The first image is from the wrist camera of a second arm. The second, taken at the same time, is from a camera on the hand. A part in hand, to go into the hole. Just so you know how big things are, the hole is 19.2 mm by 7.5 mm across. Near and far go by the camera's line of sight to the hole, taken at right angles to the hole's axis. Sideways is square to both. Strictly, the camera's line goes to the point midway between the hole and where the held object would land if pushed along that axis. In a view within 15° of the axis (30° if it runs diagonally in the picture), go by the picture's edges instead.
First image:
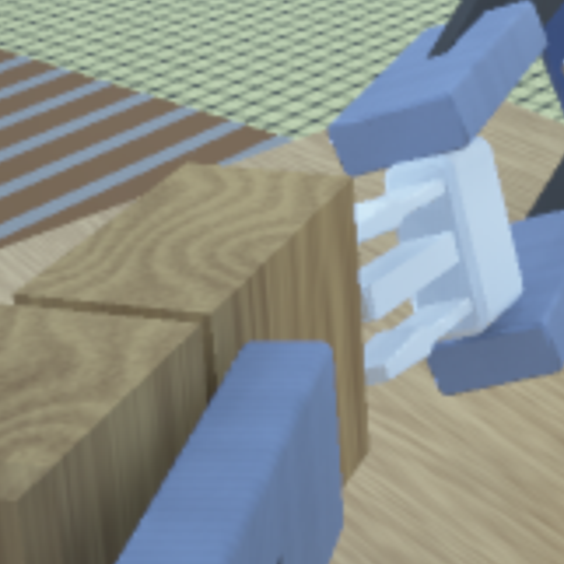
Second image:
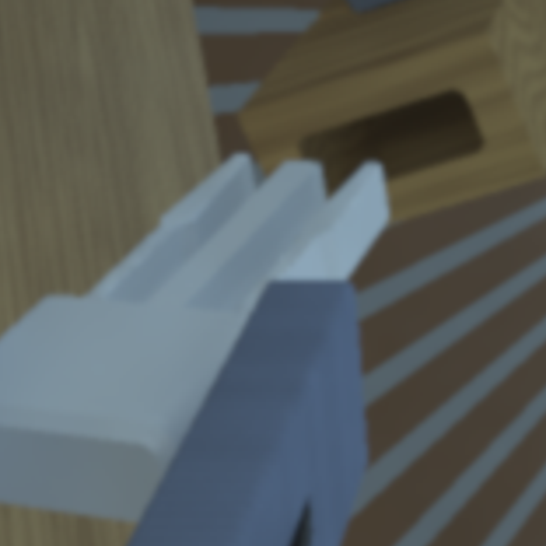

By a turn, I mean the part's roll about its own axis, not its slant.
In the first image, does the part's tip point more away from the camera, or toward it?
toward
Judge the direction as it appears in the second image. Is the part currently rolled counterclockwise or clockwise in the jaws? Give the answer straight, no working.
counterclockwise
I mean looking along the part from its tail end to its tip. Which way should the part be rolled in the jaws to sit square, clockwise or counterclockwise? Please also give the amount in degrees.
clockwise, 4°
